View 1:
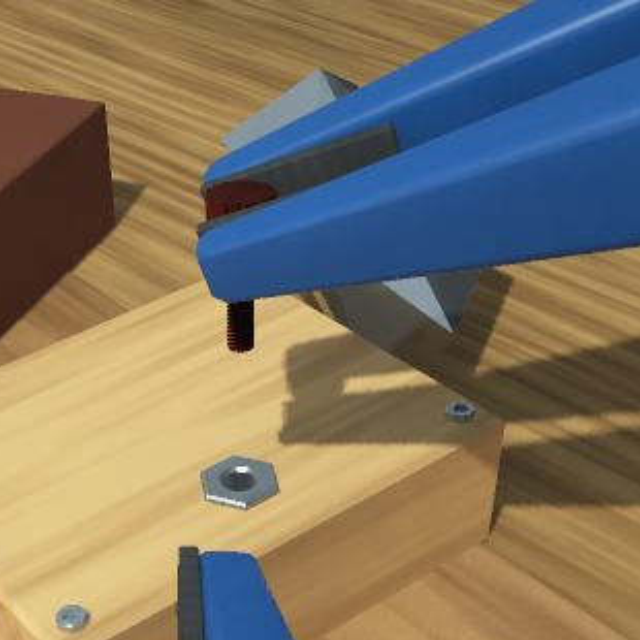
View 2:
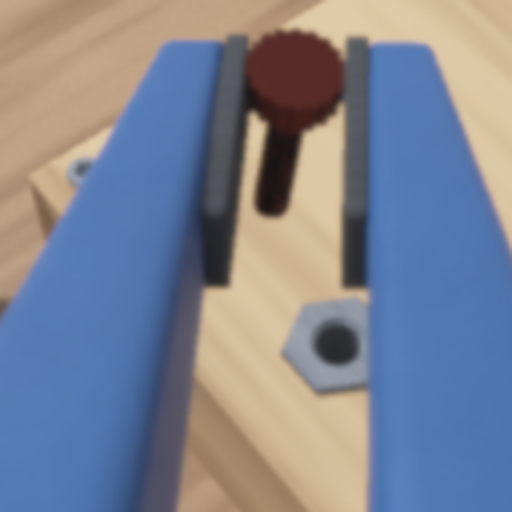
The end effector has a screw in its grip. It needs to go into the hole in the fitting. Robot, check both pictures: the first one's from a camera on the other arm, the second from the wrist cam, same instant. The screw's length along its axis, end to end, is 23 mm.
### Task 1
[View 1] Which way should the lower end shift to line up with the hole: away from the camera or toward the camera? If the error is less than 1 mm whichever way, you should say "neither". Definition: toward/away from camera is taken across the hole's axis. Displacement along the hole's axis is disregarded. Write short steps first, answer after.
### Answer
View 1: lower end at [240, 347], hole at [239, 478]
View 2: lower end at [270, 204], hole at [338, 341]
Let g be the gap along the axis, d the offset away from view 1's camera, and s the offset to the right in view 1
s ≈ 0.6 mm
In view 1 it looks 19.0 mm out along the axis: 0.79 g + 0.62 d = 19.0
In view 2 it looks -7.5 mm across the axis (right is positive): 1.0 d + 0.06 s = -7.5
Solving: g = 30.0 mm, d = -7.5 mm
Final answer: Away
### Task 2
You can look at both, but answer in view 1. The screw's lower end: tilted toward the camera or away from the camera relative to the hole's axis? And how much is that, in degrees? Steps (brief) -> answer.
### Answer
If it were straight, the screw would be seen about 58° from end-on
It's seen about 65° from end-on
Its tail end leans 65 - 58 = 7° away from the camera, so its lower end points toward the camera
Final answer: Toward, 7°
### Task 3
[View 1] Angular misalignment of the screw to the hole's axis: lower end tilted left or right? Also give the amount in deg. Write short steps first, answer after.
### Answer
Lower end at [240, 347]
20 mm back along its center line: [240, 212]
If it were straight, that would be at [238, 219]
The difference has a component of 2.3 px right
At about 7.41 px/mm, that's 2.3 / 7.41 = 0.3 mm
Its tail end leans asin(0.3 / 20) = 1° that way, so its lower end points left
Final answer: Left, 1°
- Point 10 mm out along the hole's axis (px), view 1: [238, 429]
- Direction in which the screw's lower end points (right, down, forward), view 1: [0.04, 0.81, 0.59]
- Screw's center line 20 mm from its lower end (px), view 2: [293, 85]
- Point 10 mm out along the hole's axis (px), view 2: [339, 298]
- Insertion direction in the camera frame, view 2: [-0.04, 0.62, 0.78]
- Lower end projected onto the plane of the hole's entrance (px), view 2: [274, 347]
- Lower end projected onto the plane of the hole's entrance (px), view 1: [243, 507]
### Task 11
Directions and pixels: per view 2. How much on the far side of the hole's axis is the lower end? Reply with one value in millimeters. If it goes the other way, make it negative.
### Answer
-0.7
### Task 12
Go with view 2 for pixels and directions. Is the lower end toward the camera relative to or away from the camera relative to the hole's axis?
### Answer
Toward
